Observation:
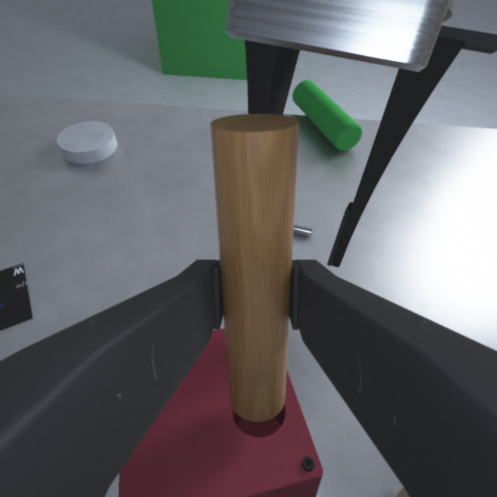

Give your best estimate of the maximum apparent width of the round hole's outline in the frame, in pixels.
54 px

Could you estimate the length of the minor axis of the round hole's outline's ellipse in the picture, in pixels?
52 px

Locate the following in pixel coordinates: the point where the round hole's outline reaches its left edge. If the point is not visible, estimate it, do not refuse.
(232, 409)

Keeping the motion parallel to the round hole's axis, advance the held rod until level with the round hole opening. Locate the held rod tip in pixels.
(257, 411)

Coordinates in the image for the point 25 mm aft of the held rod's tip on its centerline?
(256, 356)

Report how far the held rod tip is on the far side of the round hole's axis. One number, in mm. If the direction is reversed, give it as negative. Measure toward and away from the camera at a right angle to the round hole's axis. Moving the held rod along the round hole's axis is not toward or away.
-0.9

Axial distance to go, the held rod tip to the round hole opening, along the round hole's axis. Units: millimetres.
14.2 mm

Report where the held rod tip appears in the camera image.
(257, 396)

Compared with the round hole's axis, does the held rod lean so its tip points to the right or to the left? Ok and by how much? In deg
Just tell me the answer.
0°

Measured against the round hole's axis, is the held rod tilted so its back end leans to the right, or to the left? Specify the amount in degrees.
0°

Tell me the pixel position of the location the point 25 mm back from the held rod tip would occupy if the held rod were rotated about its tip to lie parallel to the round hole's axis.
(257, 364)

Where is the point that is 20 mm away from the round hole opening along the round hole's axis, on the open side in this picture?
(258, 387)

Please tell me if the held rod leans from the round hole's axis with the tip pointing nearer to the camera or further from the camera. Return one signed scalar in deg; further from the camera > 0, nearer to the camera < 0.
-9

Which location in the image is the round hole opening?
(258, 409)

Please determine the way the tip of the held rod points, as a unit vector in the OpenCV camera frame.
[0.02, 0.86, 0.50]
